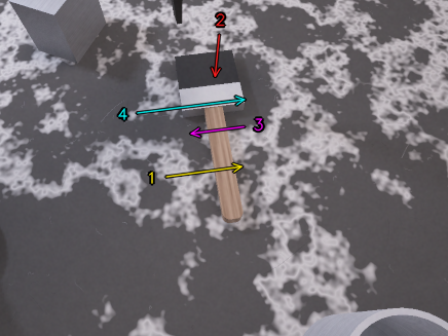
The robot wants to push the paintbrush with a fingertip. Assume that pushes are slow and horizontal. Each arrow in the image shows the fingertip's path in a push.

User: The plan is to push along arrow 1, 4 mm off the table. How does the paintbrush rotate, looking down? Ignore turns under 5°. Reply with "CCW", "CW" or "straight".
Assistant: CCW
